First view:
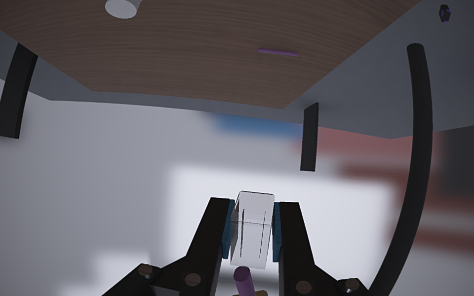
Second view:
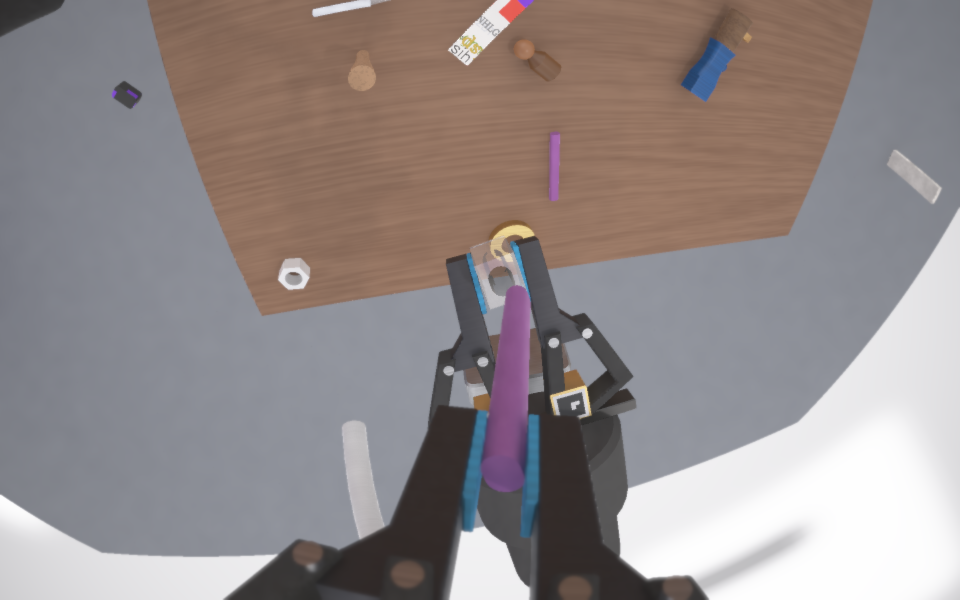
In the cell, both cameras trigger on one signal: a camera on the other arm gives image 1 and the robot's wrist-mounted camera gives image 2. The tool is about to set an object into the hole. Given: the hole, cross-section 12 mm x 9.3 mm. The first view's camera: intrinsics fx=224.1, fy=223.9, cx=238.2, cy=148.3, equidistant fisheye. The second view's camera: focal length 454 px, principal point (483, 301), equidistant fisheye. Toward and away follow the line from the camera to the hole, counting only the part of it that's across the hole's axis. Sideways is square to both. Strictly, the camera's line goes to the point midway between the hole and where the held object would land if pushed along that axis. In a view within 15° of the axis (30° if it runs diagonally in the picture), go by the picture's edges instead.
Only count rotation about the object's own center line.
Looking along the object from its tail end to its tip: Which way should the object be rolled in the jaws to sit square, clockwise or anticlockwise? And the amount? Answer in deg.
21.8° clockwise
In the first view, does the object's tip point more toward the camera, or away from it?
toward
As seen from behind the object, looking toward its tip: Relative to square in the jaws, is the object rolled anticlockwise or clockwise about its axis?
anticlockwise
